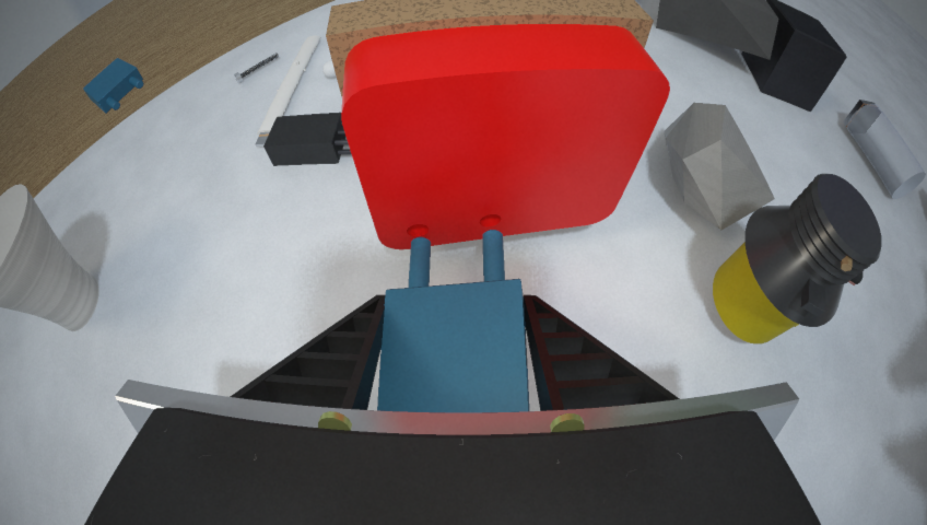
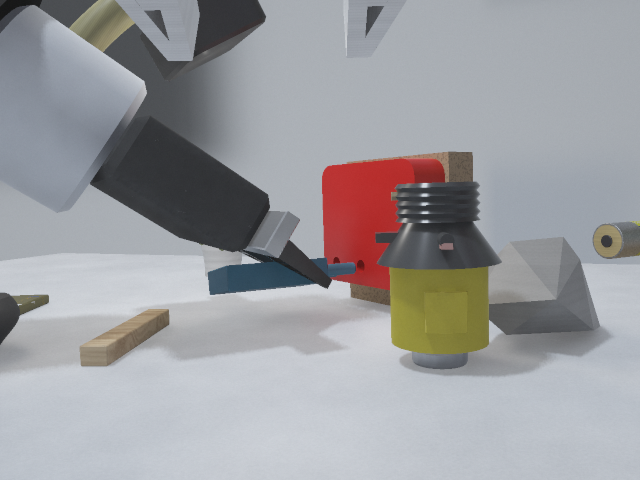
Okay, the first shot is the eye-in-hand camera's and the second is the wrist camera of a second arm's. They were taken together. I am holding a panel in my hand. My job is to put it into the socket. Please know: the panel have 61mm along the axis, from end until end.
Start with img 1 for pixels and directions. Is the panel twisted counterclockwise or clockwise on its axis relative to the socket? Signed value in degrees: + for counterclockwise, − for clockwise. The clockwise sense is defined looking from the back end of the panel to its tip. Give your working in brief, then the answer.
Across its tip, its midline runs from (412, 241) to (502, 232)
Matched to the socket, that would run from (410, 237) to (502, 237)
So it's rolled about 11° counterclockwise
So: 11
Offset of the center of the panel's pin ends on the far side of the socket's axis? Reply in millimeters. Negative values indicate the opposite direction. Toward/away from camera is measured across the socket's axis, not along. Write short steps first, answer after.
Img 1: tip at (456, 237), socket at (454, 225)
Img 2: tip at (344, 269), socket at (348, 264)
Let g be the gap along the axis, d the offset away from img 1's camera, and s the offset to the right in img 1
s ≈ 0.0 mm
In img 1 it looks 3.2 mm out along the axis: 0.84 g + 0.55 d = 3.2
In img 2 it looks 2.3 mm across the axis (down is positive): 1.0 d + 0.07 s = 2.3
Solving: g = 2.3 mm, d = 2.3 mm
So: 2.3
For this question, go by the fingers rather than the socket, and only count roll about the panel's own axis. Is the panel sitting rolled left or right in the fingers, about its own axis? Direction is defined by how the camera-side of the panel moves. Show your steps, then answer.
Across its tip, its midline runs from (412, 241) to (502, 232)
Square in the fingers, that would run from (410, 237) to (502, 237)
So it's rolled about 11° left
So: Left
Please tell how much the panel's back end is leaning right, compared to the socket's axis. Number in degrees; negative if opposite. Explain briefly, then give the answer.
Tip at (456, 237)
30 mm back along its center line: (455, 348)
If it were straight, that would be at (475, 346)
The difference has a component of 20.5 px left
At about 4.33 px/mm, that's 20.5 / 4.33 = 4.7 mm
Its back end leans asin(4.7 / 30) = 9° that way, so its tip points right
So: -9
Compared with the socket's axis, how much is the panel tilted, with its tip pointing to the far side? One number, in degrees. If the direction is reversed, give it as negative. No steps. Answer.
1
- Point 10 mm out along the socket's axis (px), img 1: (460, 258)
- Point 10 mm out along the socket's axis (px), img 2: (330, 266)
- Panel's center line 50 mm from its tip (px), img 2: (242, 279)
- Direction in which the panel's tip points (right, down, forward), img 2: [0.91, -0.06, 0.41]
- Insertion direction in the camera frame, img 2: [0.83, -0.07, 0.55]
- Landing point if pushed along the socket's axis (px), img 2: (348, 269)
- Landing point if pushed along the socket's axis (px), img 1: (455, 230)
